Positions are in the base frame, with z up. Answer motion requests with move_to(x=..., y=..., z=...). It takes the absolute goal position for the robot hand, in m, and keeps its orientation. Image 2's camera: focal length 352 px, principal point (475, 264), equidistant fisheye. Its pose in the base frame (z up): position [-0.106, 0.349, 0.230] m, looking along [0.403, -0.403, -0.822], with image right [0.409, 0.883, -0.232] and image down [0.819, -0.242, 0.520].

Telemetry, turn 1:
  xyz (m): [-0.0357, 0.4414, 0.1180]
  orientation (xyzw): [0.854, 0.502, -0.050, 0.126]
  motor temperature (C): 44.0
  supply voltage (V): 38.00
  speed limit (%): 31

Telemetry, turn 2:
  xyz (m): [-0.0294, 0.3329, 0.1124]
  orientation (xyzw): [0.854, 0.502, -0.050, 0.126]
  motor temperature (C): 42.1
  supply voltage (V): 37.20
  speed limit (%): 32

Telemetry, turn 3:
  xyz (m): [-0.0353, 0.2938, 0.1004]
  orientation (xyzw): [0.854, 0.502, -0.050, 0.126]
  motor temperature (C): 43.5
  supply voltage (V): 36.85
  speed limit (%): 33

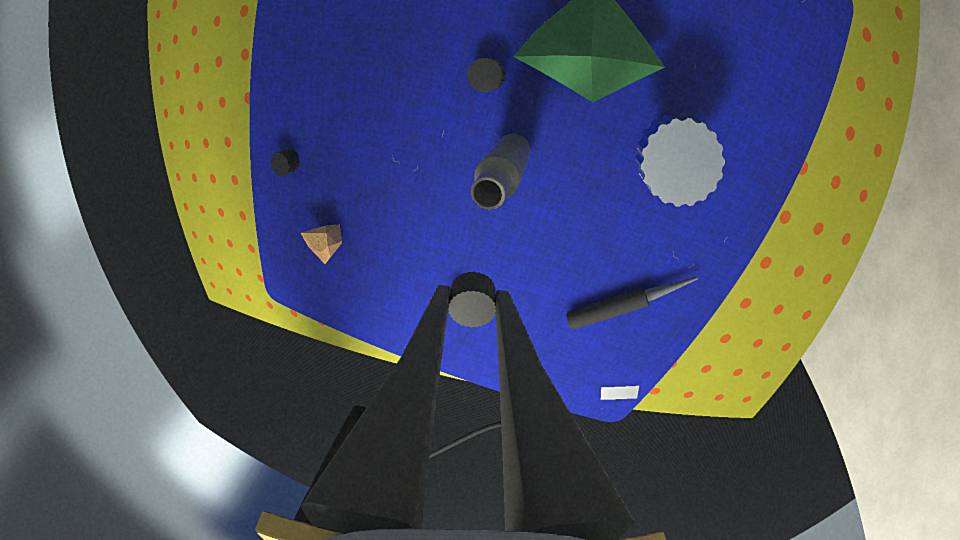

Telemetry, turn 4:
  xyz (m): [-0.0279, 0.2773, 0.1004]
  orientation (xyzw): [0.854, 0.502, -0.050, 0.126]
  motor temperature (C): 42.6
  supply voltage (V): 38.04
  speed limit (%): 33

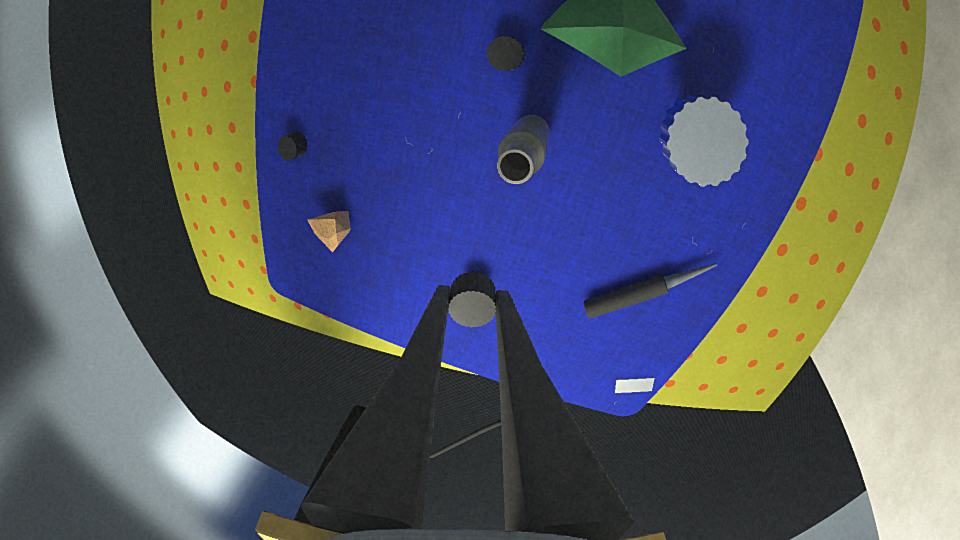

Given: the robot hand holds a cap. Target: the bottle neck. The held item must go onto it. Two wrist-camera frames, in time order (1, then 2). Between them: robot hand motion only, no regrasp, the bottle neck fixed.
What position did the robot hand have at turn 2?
[-0.0294, 0.3329, 0.1124]

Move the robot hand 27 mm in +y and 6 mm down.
move_to(x=-0.0279, y=0.3043, z=0.0944)
